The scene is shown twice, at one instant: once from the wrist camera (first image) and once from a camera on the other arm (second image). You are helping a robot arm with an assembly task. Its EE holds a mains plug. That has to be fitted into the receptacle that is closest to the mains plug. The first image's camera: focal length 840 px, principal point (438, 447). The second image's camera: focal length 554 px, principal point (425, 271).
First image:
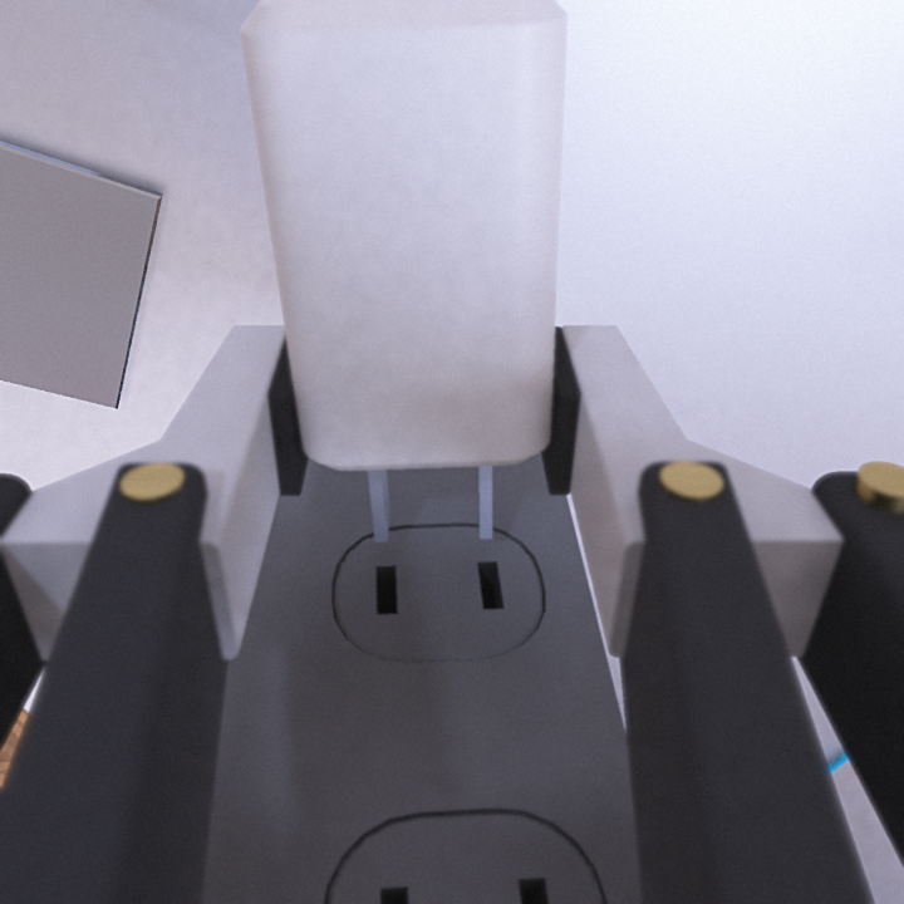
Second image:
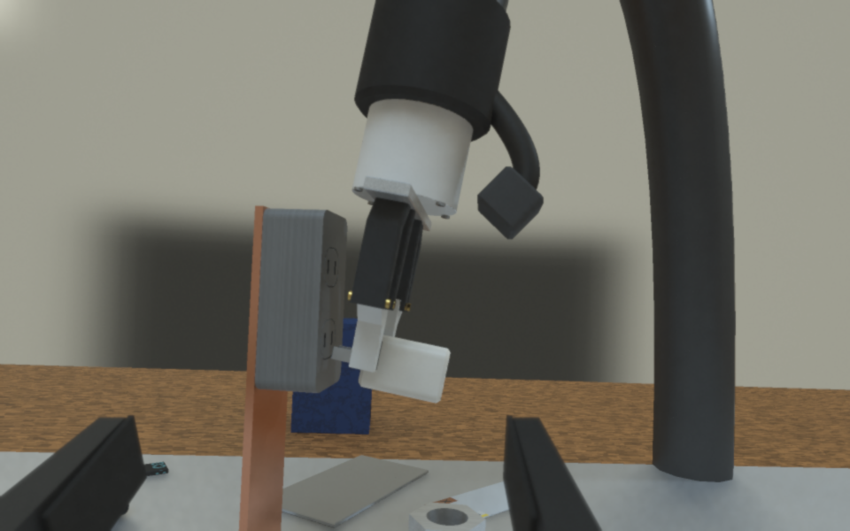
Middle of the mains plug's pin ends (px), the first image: (433, 526)
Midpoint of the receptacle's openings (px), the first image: (438, 587)
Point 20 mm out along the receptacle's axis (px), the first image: (441, 469)
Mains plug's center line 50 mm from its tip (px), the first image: (411, 100)
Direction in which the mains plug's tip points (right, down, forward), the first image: [0.04, 0.83, 0.55]
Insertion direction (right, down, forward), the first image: [-0.01, 0.74, 0.68]
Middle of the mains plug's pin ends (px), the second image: (335, 351)
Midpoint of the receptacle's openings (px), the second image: (328, 339)
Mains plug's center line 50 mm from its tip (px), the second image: (428, 371)
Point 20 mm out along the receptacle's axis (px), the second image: (365, 341)
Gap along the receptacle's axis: 4 mm
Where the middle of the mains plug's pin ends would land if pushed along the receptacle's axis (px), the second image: (327, 351)
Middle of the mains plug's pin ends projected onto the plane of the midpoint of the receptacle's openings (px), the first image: (433, 546)

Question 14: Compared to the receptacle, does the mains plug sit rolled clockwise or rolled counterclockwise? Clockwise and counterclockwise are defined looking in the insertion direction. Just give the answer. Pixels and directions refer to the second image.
Clockwise

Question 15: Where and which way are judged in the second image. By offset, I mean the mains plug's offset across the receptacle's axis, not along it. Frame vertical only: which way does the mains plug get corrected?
Toward the top

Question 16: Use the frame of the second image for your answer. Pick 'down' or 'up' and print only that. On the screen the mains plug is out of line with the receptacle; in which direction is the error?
down

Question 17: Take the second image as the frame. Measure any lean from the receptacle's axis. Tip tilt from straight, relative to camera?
3.4° toward the camera.

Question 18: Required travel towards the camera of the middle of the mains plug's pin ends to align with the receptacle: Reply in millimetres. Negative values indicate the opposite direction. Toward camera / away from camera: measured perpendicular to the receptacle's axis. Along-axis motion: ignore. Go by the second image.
1

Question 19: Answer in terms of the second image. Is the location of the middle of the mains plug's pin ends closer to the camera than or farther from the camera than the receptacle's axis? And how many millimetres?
Farther, 1 mm

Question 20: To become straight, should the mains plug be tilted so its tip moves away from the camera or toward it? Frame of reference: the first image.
It should be tilted so its tip moves away from the camera.

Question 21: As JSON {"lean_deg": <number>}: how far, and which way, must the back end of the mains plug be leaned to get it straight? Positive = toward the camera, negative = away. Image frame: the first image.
{"lean_deg": 8.9}
